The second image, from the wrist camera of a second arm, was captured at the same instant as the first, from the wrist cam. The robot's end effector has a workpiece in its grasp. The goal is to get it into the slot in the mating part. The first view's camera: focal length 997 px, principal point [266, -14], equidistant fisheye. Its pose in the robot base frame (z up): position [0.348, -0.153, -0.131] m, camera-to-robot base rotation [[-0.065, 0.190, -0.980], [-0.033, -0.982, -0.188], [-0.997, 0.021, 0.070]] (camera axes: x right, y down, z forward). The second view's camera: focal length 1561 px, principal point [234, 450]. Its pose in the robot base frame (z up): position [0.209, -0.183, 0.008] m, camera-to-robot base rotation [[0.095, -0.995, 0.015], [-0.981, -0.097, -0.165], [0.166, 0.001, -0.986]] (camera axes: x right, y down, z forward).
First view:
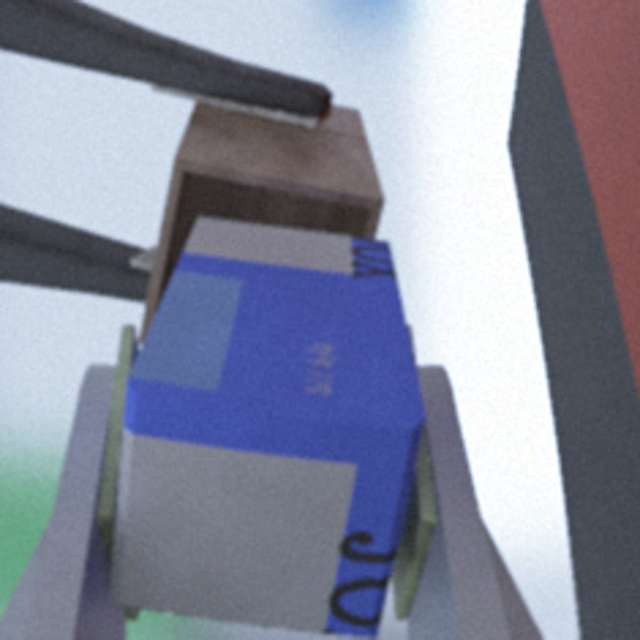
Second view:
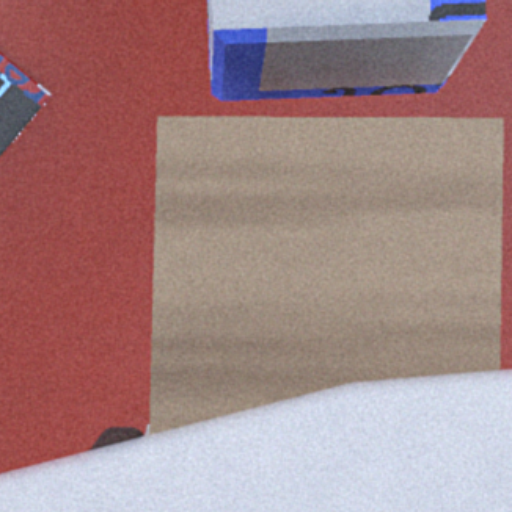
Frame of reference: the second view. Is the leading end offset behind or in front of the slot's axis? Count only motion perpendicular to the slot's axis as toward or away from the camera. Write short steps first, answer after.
The second view: leading end at [338, 70], slot at [330, 158]
The first view: leading end at [282, 314], slot at [258, 276]
Let g be the gap along the axis, d the offset away from the second view's camera, and s the offset to the right in the second view
s ≈ 0.5 mm
In the second view it looks 7.6 mm out along the axis: 0.97 g - 0.24 d = 7.6
In the first view it looks 3.2 mm across the axis (right is positive): 0.99 d - 0.13 s = 3.2
Solving: g = 8.7 mm, d = 3.3 mm
Final answer: Behind

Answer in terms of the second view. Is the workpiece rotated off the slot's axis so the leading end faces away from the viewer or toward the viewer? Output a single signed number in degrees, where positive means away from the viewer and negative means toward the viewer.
3

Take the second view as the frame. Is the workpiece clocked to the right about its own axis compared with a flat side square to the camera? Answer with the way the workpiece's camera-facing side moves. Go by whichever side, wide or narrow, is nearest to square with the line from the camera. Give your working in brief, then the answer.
Across its leading end, its midline runs from [223, 74] to [453, 65]
Square to the camera, that would run from [223, 77] to [454, 63]
So it's rolled about 6° to the right
Final answer: Yes

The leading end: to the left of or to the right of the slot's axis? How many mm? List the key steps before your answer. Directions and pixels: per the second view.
Leading end at [338, 70], slot at [330, 158]
Gap along the axis ≈ 8.6 mm
Pushed straight in, it lands at [336, 167]
Its miss has a component of 6.2 px to the right
Scale that way ≈ 11.7 px/mm
Offset = 6.2 / 11.7 = 0.5 mm
Final answer: Right, 0.5 mm

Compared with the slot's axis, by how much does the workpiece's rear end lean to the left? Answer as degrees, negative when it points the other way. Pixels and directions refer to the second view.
4

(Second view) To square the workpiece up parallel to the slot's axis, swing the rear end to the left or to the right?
Right

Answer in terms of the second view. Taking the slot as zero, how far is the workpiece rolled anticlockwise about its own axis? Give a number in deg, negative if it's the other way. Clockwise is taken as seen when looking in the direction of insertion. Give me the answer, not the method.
5

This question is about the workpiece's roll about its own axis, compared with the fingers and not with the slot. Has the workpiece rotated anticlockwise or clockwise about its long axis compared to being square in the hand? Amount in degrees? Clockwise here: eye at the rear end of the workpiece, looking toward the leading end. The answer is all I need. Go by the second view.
Clockwise, 7°

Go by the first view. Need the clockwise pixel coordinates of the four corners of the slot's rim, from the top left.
[183, 170], [372, 208], [328, 372], [149, 337]

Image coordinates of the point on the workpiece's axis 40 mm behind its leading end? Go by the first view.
[262, 494]

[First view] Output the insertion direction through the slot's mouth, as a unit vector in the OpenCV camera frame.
[0.02, -0.12, 0.99]

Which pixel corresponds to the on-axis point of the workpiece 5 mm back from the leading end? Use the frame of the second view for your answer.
[335, 13]

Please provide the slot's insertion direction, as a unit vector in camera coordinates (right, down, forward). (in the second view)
[-0.02, 1.00, -0.05]

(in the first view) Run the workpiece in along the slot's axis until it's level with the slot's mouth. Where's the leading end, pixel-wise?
[283, 284]
